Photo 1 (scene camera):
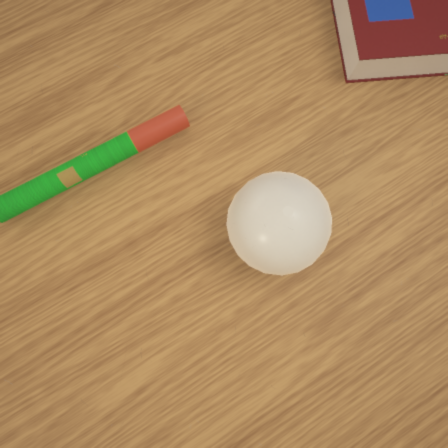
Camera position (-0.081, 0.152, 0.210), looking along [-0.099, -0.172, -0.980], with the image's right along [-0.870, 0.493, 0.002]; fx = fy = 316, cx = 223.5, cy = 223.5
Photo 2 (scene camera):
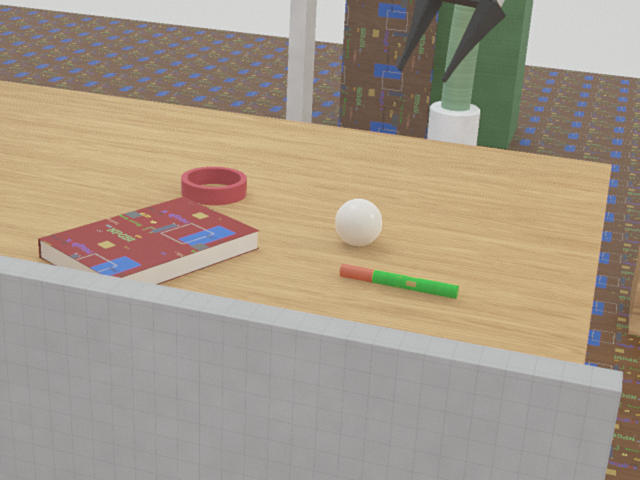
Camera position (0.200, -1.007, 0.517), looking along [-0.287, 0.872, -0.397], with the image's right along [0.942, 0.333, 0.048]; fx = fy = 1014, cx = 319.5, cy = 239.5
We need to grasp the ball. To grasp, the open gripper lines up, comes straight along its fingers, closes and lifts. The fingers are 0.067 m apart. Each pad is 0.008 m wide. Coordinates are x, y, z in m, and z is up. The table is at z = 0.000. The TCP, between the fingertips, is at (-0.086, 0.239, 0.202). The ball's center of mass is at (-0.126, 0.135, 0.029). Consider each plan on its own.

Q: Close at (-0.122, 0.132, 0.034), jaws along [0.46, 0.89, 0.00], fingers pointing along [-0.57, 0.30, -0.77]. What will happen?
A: It's held firmly, and lifts cleanly.

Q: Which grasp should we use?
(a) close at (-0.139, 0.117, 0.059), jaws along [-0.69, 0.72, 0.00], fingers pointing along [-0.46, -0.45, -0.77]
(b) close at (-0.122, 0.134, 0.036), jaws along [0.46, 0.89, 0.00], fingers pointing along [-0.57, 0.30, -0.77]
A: (b)

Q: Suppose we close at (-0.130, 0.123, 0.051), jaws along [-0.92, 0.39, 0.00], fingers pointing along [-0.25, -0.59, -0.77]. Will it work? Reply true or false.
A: false

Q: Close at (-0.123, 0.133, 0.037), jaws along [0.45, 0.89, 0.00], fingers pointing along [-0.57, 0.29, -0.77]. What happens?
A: It's held firmly, and lifts cleanly.

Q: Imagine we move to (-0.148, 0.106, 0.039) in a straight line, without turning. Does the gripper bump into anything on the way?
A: No.
